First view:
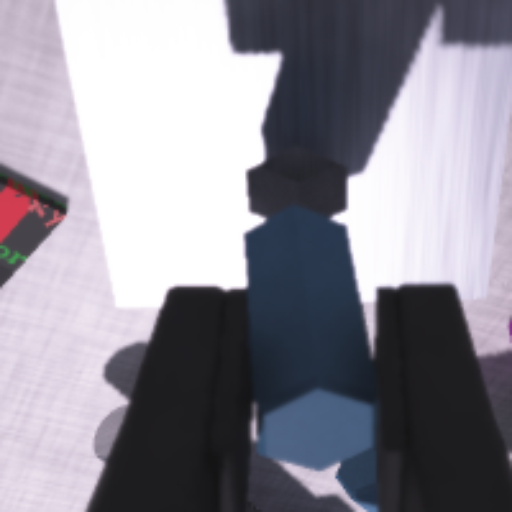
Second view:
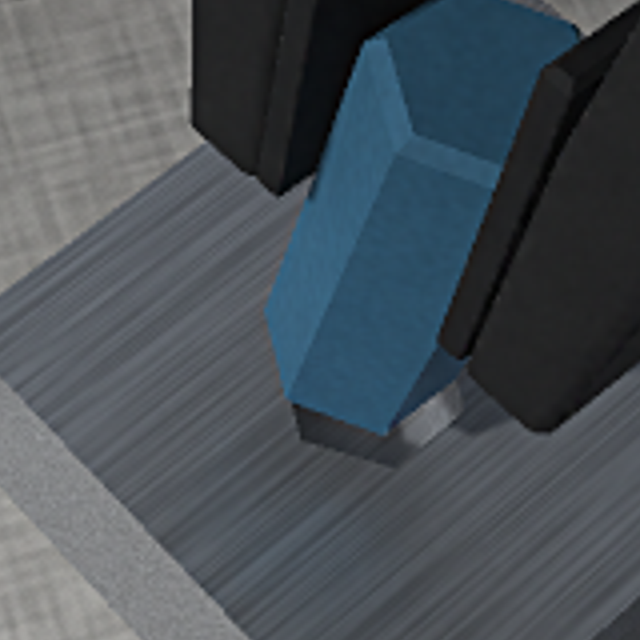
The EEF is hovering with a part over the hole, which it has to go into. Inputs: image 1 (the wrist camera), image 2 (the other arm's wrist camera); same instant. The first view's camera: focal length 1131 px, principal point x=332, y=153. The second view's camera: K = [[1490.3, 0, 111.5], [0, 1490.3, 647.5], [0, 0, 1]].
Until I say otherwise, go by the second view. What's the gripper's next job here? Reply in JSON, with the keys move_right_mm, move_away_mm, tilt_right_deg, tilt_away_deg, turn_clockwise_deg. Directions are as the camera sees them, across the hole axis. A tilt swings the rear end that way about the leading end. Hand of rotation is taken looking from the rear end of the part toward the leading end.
{"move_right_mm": 1.8, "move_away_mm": 2.0, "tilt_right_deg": -7, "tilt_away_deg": -2, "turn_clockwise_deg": 0}
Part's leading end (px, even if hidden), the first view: x=295, y=246
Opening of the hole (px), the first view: x=297, y=190
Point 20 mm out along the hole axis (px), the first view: x=297, y=308
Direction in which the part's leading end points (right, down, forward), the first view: [-0.11, -0.58, 0.81]
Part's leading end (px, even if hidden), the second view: x=356, y=351
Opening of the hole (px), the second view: x=371, y=383
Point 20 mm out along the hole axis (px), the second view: x=412, y=235
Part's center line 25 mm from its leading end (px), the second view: x=465, y=134
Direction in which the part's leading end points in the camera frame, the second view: [-0.10, 0.32, 0.94]
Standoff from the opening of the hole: 7 mm
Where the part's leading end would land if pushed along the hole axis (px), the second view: x=344, y=400
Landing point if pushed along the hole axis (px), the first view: x=295, y=205

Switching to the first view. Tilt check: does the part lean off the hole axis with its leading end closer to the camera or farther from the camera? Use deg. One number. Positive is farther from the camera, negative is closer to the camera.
5.7

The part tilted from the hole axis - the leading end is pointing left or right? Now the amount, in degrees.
Left, 4.8°

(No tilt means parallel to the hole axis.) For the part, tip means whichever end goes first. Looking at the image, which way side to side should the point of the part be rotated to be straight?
Right
